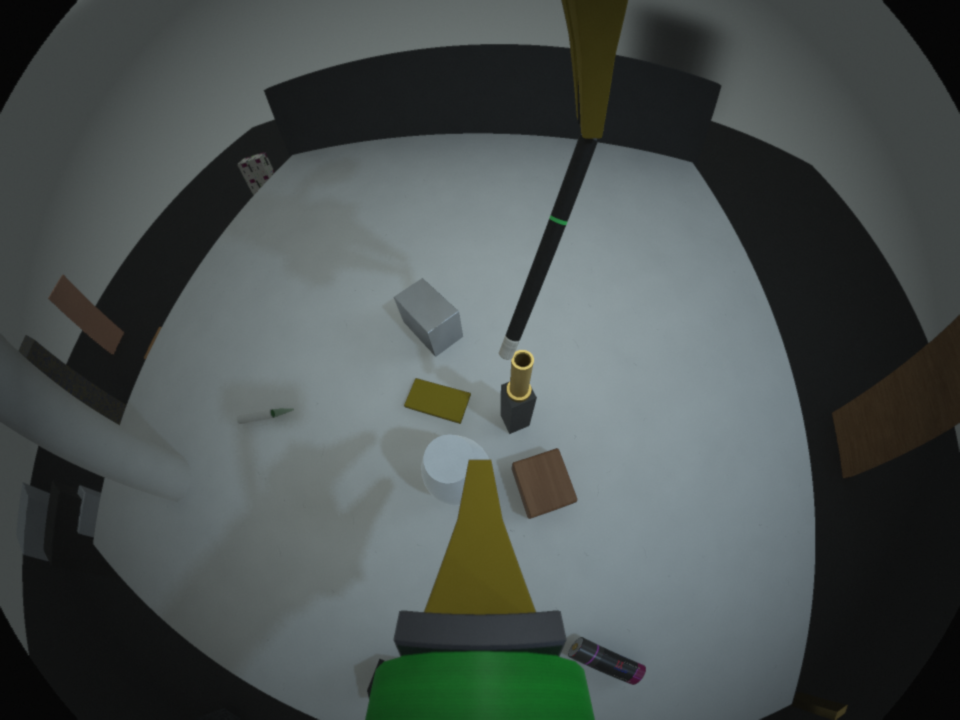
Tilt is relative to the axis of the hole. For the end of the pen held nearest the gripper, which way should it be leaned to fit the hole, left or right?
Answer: left
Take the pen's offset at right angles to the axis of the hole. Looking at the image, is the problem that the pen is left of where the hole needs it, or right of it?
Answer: It's left of it.
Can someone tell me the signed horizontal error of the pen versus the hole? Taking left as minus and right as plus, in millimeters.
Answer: -10.9 mm
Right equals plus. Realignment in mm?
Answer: 10.9 mm
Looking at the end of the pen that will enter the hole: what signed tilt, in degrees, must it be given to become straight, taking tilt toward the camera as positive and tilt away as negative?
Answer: -25°
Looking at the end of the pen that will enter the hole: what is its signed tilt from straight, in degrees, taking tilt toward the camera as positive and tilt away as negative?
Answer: 25°
